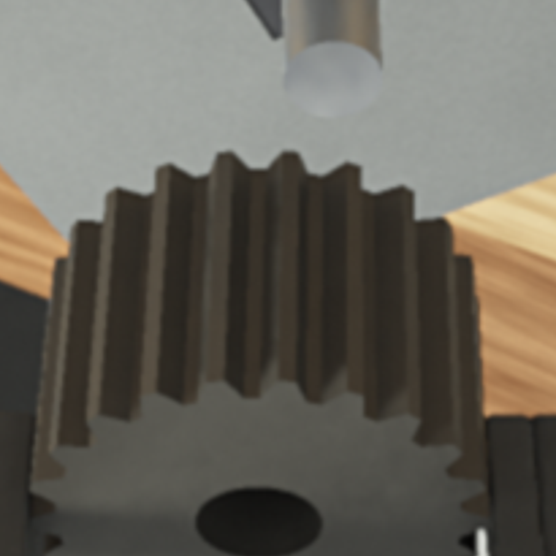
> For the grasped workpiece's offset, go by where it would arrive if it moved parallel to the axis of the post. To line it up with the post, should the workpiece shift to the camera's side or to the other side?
the camera's side

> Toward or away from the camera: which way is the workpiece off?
Away from the camera

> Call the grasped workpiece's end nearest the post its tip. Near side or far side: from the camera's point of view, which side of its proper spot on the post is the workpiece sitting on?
Far side

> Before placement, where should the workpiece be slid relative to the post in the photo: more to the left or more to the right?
It should be slid more to the right.

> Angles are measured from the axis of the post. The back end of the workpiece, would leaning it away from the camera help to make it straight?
No

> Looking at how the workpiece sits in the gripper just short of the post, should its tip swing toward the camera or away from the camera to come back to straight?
Its tip should swing 2° away from the camera.
